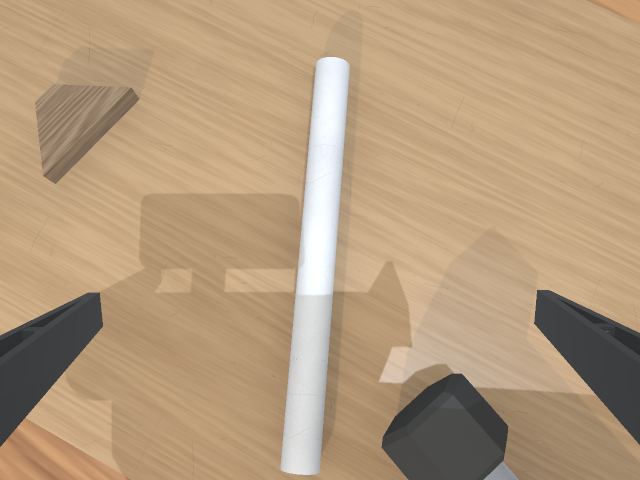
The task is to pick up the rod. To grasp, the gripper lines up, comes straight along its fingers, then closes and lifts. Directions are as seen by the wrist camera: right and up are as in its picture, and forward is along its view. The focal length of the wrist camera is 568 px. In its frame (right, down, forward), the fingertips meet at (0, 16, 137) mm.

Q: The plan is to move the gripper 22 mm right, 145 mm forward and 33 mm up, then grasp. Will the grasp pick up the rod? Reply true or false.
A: true

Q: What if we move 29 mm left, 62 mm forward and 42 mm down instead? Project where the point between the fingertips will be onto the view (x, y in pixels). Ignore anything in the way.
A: (237, 407)

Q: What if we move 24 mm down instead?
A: (318, 408)
